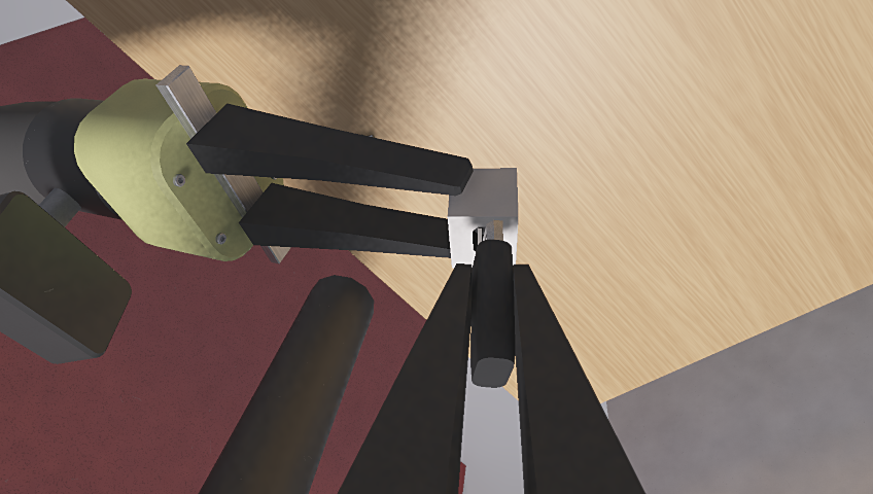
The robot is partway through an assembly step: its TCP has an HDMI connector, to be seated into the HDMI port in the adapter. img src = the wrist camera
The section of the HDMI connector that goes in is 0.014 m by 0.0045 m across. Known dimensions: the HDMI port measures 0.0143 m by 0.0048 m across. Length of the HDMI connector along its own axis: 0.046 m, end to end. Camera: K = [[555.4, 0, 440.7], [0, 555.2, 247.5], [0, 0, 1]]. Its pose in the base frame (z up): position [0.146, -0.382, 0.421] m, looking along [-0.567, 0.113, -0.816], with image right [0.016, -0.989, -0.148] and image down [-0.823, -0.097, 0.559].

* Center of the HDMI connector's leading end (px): [491, 234]
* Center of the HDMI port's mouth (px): [479, 240]
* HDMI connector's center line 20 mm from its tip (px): [491, 288]
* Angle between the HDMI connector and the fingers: 31°
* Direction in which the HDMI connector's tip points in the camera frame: [0.05, -0.77, 0.63]
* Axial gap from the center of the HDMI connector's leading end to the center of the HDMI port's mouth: 10 mm
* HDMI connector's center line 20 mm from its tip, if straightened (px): [490, 288]
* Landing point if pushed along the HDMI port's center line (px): [491, 211]
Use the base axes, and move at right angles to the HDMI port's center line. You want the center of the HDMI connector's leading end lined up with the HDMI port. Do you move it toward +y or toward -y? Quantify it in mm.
3 mm +y
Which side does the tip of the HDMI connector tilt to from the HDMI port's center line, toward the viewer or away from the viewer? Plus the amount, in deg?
0°
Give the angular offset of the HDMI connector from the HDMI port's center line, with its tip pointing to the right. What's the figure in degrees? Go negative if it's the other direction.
-1
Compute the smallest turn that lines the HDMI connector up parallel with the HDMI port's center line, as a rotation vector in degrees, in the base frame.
[-1, 0, 0]
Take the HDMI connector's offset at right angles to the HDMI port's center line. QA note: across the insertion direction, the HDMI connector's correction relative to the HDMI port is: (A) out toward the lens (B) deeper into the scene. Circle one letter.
B
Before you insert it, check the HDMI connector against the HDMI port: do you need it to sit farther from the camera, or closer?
Farther
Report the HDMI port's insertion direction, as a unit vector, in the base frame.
[0.28, 0.09, -0.96]
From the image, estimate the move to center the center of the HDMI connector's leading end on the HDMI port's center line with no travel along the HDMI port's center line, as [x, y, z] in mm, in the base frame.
[-14.1, 3.3, -3.9]
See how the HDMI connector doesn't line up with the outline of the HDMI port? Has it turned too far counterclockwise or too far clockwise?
clockwise
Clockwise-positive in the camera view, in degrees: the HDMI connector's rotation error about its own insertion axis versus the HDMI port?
10°
